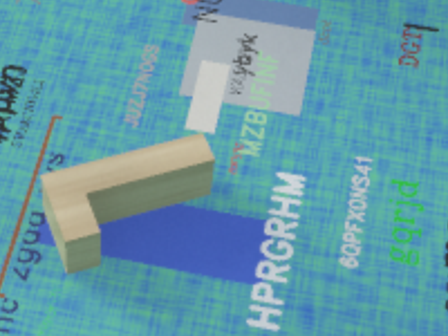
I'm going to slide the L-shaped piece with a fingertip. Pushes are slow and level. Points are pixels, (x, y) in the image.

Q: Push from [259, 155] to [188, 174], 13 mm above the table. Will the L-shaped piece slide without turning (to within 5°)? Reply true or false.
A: true
